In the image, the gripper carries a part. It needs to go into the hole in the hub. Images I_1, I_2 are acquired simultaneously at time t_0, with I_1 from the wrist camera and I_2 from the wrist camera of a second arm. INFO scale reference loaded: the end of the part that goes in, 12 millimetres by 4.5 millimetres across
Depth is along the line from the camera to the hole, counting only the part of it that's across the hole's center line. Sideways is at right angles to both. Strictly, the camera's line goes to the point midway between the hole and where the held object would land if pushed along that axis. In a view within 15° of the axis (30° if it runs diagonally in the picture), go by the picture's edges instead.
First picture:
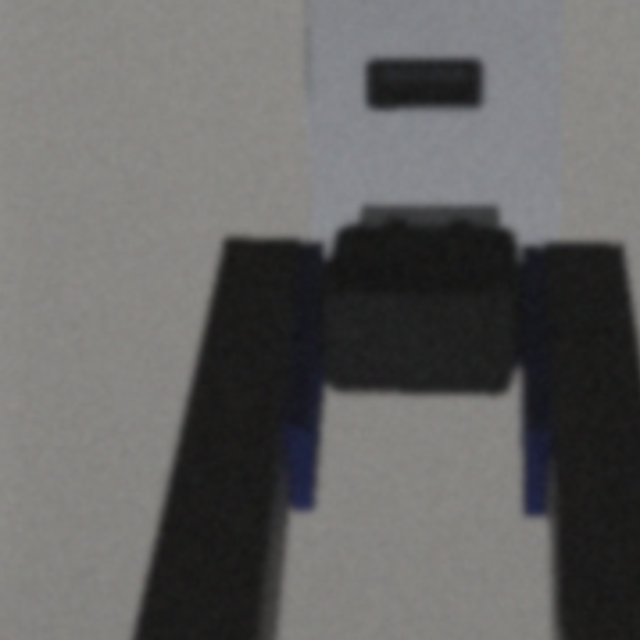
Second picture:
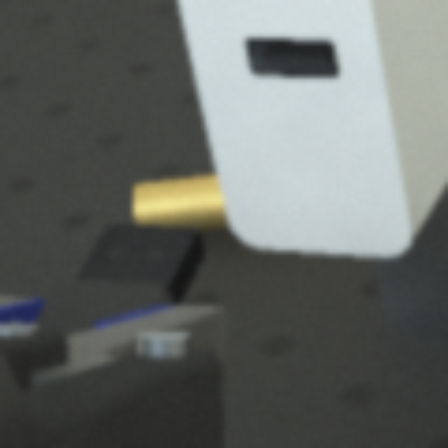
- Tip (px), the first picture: (430, 230)
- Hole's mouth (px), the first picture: (424, 84)
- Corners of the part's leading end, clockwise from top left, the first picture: (361, 203), (499, 205), (499, 257), (361, 254)
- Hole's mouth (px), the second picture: (292, 58)
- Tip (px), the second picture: (157, 238)
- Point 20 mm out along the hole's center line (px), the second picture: (232, 131)
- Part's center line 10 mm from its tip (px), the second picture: (127, 293)
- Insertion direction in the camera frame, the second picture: [0.24, -0.45, 0.86]
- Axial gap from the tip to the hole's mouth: 44 mm
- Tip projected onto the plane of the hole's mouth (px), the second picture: (297, 61)
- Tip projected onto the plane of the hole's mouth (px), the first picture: (418, 79)
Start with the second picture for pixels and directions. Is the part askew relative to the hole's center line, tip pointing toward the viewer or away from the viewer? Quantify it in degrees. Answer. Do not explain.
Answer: 2° toward
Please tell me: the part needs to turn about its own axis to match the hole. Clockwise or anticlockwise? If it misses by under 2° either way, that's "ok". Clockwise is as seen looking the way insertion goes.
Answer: ok
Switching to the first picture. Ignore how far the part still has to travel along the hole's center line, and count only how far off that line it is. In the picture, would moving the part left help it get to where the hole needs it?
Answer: No
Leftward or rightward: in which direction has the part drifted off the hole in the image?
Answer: Leftward
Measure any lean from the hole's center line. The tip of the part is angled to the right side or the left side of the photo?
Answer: It is angled to the right side.
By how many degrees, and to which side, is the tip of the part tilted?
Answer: 3° to the right
